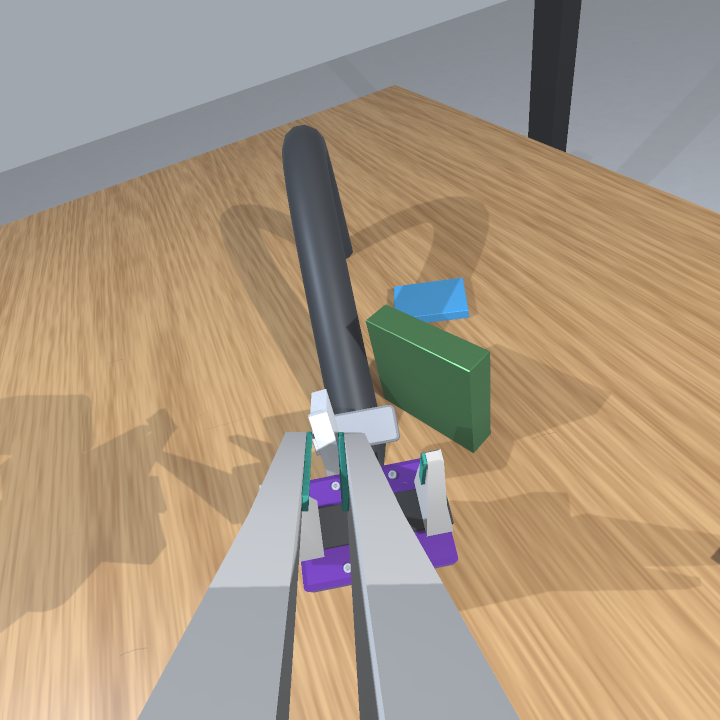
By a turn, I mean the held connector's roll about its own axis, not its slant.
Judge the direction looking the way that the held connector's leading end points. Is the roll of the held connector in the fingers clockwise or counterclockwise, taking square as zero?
counterclockwise
